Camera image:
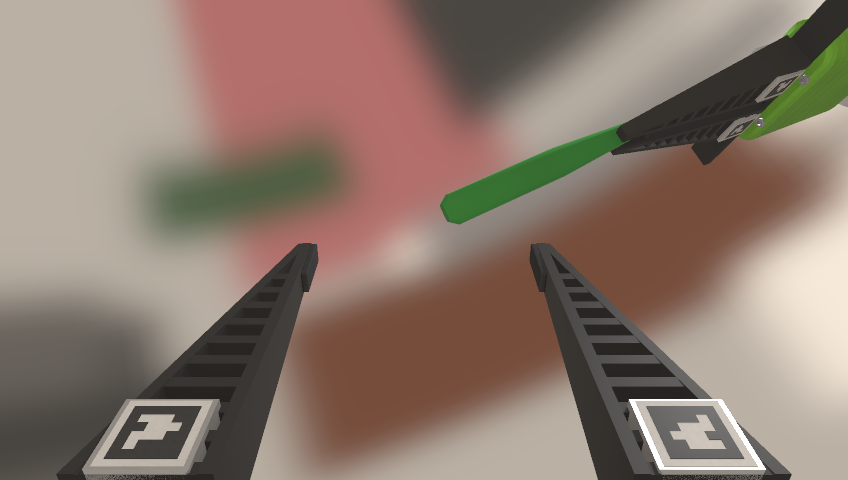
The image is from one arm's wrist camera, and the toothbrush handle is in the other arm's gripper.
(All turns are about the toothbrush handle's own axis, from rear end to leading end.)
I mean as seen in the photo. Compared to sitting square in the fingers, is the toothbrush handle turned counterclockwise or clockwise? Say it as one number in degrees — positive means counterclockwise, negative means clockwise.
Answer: -18
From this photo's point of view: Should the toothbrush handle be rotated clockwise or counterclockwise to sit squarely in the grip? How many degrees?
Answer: counterclockwise, 18 degrees
